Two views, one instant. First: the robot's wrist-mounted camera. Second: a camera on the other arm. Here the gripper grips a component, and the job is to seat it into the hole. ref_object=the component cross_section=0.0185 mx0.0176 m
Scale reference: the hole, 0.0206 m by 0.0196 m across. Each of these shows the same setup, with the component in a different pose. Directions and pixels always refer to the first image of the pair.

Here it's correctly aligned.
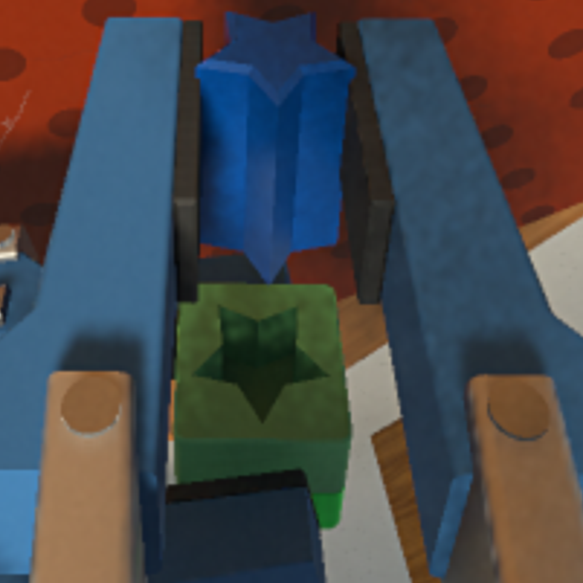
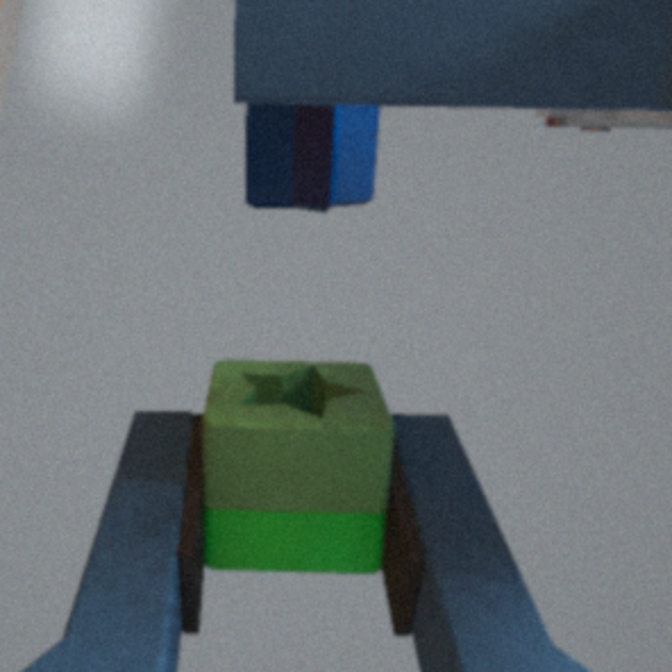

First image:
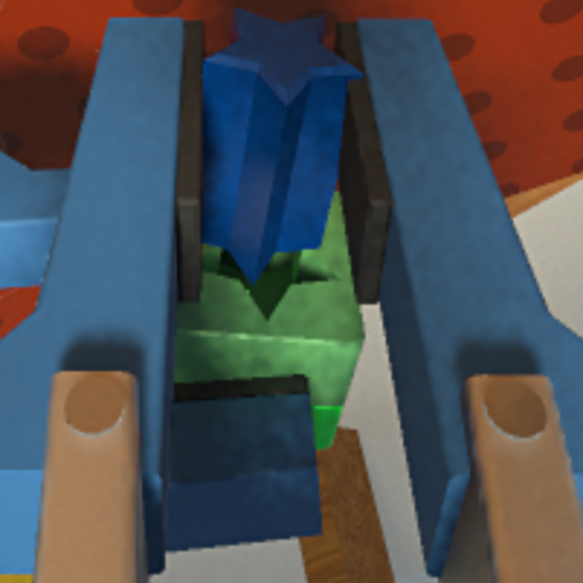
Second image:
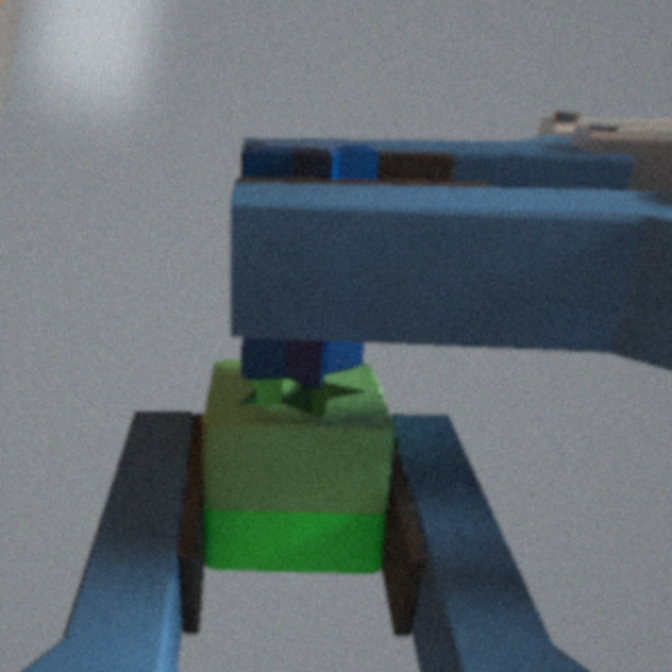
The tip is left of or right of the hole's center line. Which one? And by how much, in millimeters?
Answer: Left, 2.5 mm

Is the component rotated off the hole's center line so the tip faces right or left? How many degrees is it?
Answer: 0°

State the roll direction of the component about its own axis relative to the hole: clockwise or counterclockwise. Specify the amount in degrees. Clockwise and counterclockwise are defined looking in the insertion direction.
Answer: 0°
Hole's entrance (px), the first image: (263, 253)

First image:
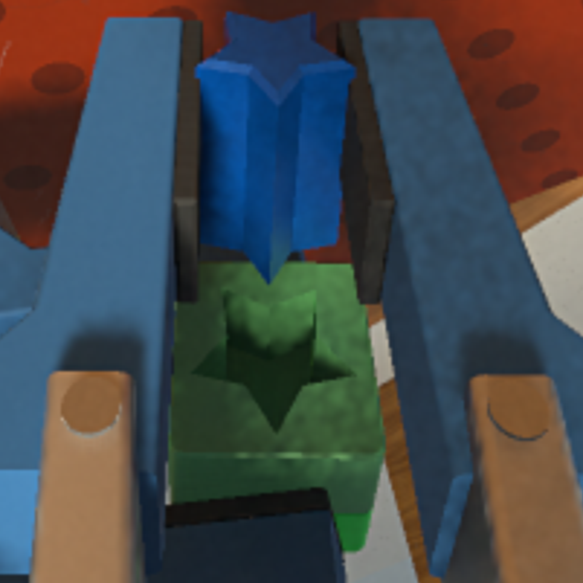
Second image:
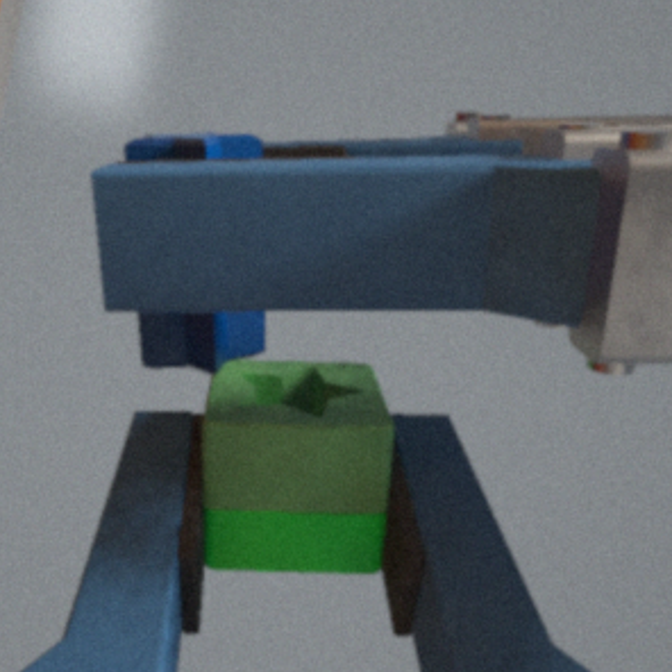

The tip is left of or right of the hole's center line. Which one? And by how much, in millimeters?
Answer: Left, 1.8 mm

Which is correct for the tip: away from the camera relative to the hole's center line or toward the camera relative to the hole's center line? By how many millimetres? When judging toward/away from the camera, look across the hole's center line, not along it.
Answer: Away, 14.2 mm

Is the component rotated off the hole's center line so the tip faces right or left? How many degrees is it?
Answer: 0°

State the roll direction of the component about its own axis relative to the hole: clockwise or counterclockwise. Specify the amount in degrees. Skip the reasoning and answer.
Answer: 0°
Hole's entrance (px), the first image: (272, 349)

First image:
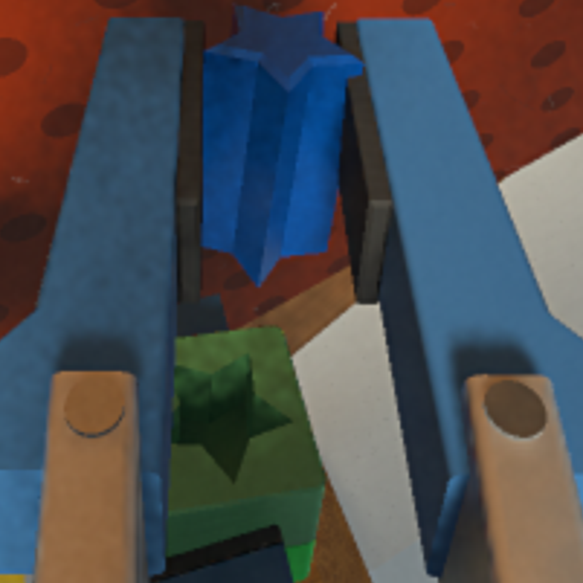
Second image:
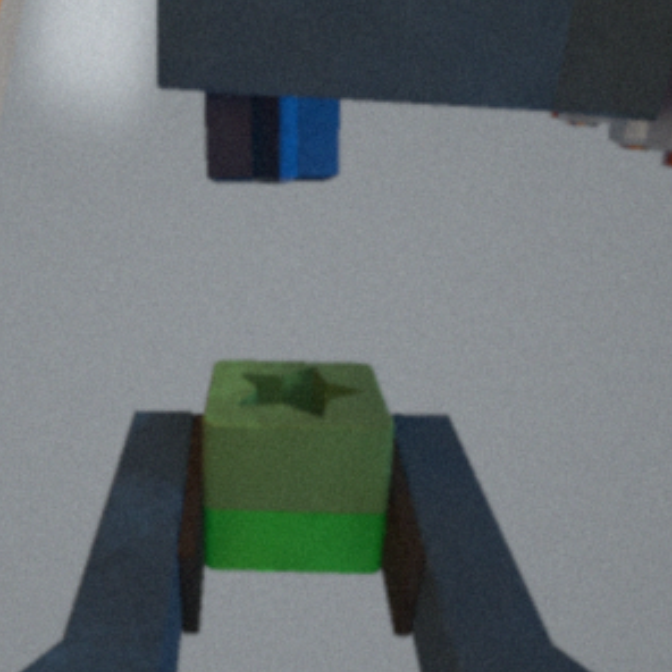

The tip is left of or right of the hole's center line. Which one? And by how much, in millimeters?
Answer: Right, 2.8 mm

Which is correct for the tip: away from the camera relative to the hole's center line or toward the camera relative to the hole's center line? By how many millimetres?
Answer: Away, 5.5 mm

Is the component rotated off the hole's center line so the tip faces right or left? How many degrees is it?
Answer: Left, 2°

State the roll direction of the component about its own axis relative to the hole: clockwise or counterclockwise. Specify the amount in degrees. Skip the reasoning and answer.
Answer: Clockwise, 11°
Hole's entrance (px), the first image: (219, 410)

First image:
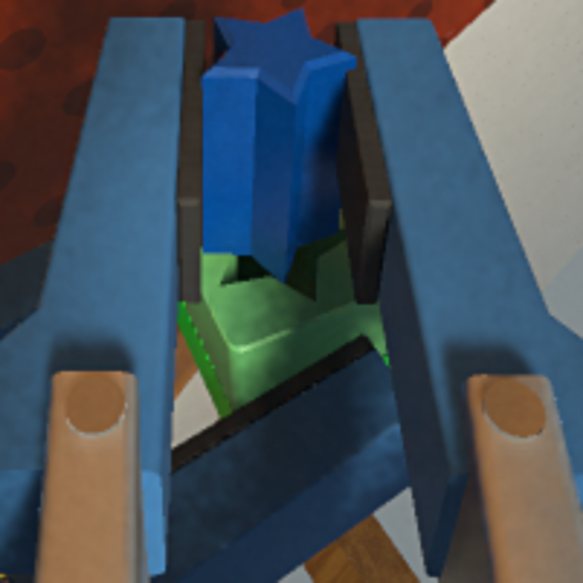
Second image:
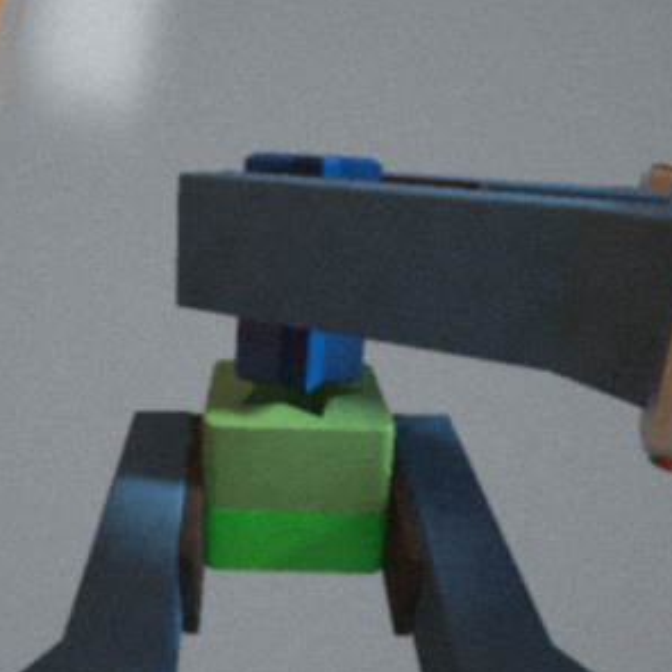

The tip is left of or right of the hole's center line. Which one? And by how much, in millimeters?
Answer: Left, 1.7 mm

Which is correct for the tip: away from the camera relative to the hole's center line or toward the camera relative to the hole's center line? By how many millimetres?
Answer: Toward, 0.5 mm

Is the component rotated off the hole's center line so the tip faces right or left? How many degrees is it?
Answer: Left, 3°

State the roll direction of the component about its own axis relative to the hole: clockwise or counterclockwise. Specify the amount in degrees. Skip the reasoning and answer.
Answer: Clockwise, 12°
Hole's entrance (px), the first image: (278, 241)

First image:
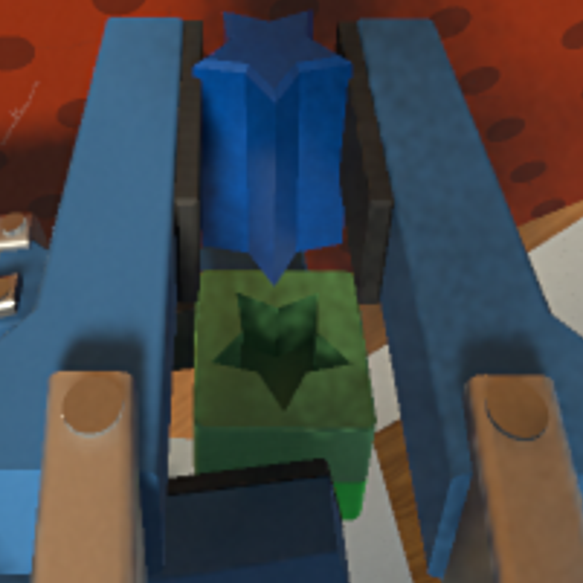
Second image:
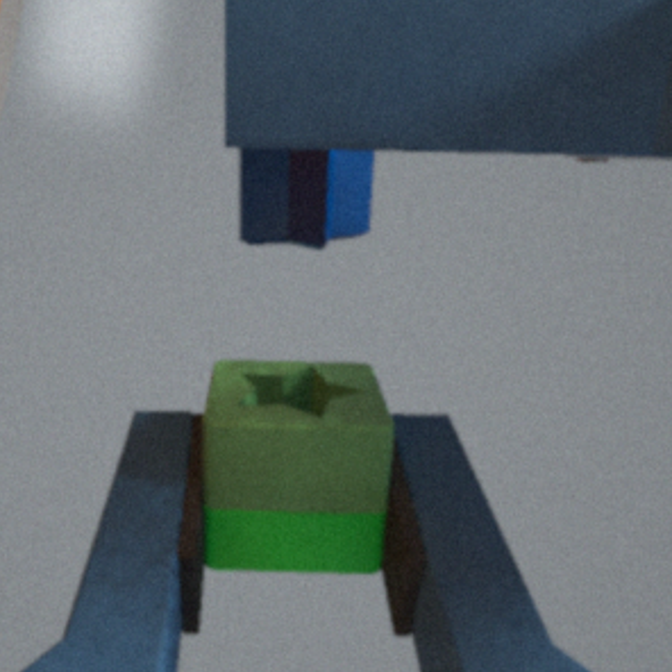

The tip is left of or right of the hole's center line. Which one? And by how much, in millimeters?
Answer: Left, 2.2 mm

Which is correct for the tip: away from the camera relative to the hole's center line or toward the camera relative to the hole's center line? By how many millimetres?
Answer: Away, 0.3 mm

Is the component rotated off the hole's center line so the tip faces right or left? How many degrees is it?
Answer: Right, 2°

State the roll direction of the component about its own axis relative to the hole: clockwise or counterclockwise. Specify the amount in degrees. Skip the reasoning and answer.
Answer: 0°
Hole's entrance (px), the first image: (280, 342)
